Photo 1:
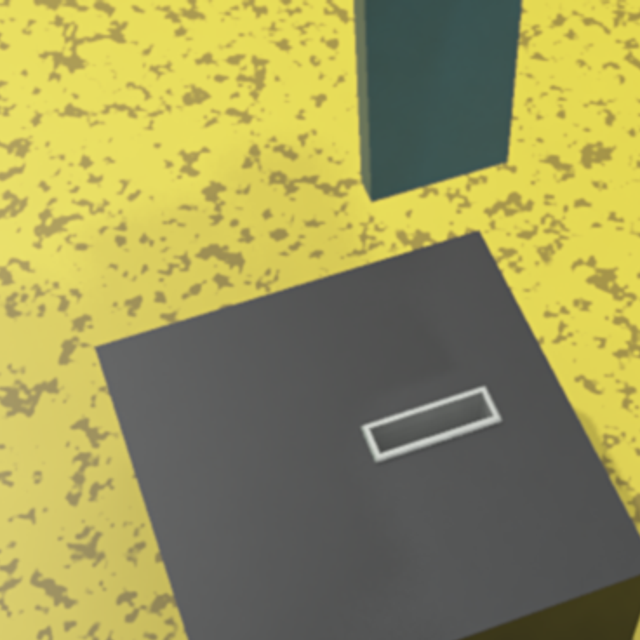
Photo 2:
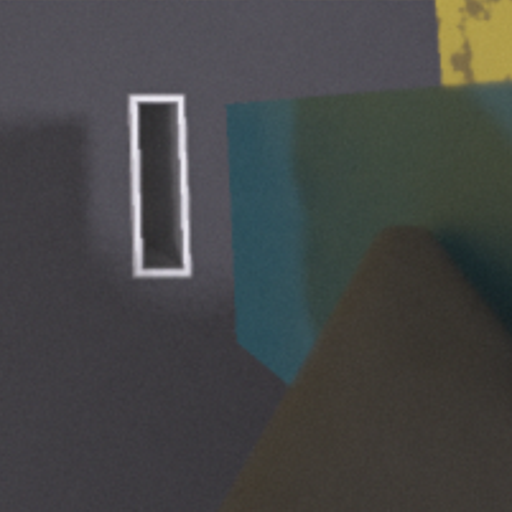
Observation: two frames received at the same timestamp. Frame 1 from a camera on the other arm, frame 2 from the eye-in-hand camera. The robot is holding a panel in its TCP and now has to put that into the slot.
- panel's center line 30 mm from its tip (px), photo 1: (438, 23)
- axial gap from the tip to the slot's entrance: 73.7 mm
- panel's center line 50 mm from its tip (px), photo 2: (402, 270)
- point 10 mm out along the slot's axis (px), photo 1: (432, 395)
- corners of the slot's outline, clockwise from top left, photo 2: (136, 101), (178, 101), (184, 269), (141, 269)
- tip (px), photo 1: (434, 172)
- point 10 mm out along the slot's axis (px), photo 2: (168, 187)
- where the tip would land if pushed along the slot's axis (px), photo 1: (429, 423)
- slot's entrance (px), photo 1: (431, 422)
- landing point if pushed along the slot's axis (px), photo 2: (160, 187)
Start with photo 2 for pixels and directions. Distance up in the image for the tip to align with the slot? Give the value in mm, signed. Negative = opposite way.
0.4
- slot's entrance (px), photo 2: (160, 184)
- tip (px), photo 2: (253, 220)
